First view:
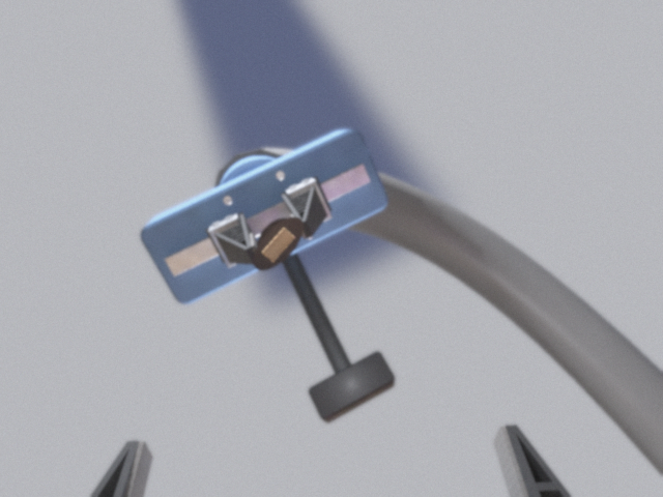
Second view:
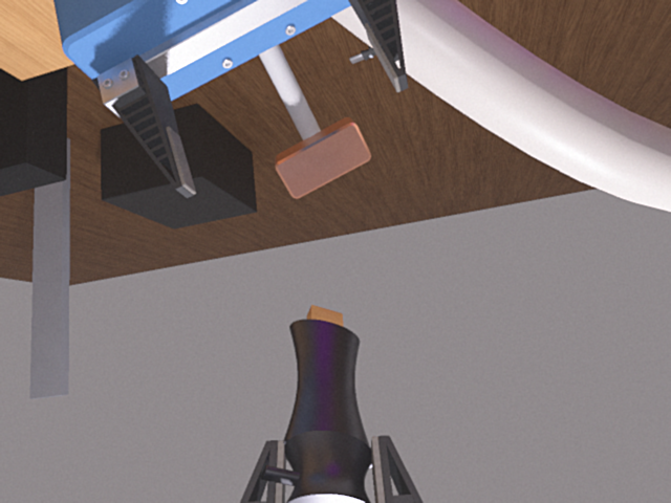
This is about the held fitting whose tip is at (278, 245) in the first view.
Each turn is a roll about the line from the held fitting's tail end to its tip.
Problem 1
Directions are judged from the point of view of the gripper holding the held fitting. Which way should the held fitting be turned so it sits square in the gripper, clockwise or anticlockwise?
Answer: anticlockwise
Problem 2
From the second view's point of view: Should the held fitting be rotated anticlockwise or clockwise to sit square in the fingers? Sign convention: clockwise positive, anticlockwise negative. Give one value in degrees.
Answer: -22.1
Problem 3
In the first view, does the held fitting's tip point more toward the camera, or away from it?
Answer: toward
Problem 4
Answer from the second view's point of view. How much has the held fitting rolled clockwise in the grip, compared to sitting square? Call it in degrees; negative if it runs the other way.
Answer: +22.1
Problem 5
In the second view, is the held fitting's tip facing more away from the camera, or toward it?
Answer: away
